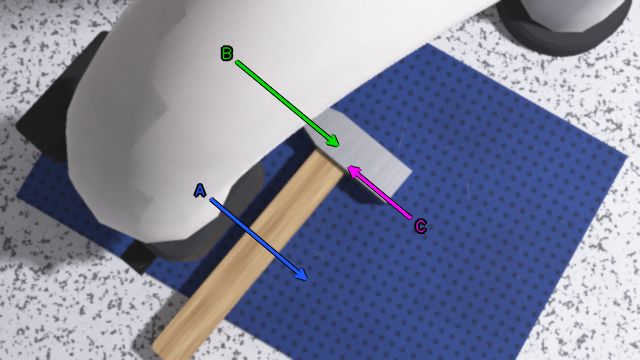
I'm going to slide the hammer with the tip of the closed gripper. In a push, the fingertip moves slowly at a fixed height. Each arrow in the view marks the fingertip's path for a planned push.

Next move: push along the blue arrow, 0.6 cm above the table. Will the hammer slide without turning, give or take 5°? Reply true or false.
false
